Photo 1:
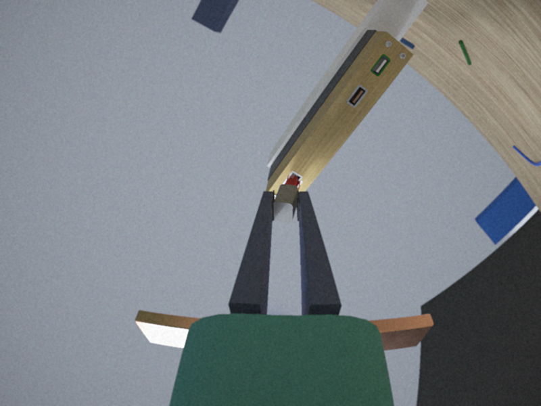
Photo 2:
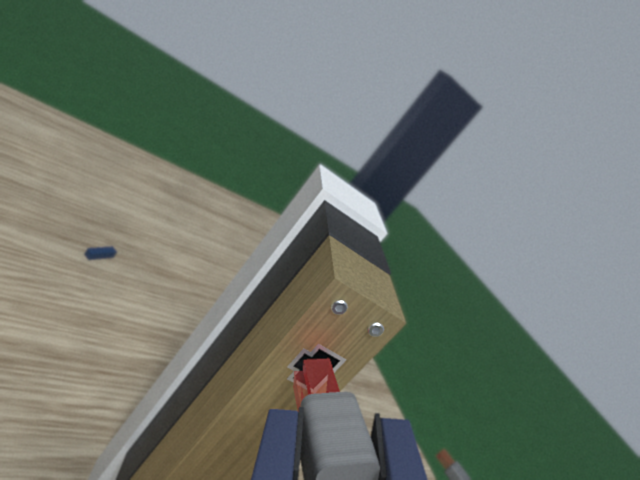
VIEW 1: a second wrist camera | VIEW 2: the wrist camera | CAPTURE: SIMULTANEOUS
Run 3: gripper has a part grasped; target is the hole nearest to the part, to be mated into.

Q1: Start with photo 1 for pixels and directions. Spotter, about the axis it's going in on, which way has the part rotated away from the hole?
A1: Counterclockwise

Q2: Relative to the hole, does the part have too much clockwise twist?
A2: No.

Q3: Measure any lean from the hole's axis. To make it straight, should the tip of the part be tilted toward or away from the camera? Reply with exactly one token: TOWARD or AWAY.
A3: AWAY

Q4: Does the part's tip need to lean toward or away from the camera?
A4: It needs to lean away from the camera.

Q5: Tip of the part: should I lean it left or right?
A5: Left.

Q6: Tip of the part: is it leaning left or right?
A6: Right.
